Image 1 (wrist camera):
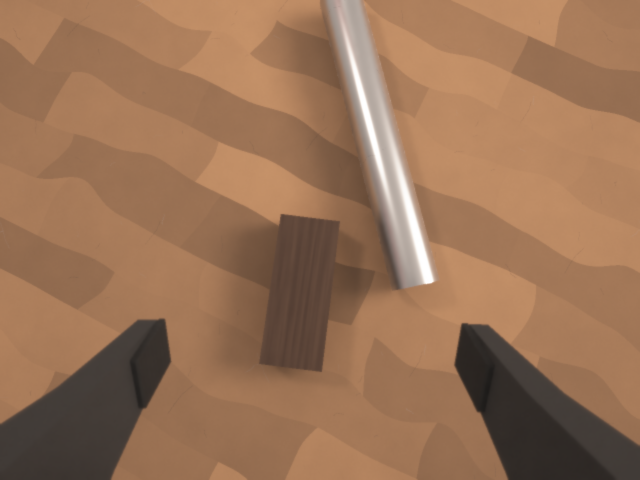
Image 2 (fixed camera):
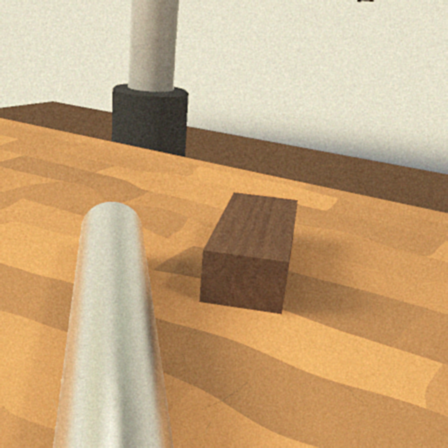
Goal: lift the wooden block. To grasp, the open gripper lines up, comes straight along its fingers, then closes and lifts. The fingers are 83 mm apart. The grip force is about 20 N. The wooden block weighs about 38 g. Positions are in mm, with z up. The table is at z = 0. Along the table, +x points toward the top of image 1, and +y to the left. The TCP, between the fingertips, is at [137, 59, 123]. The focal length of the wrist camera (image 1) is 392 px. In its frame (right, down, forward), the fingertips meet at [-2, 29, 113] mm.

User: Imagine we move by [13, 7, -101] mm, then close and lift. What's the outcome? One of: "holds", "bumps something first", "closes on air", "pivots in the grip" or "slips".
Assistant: holds
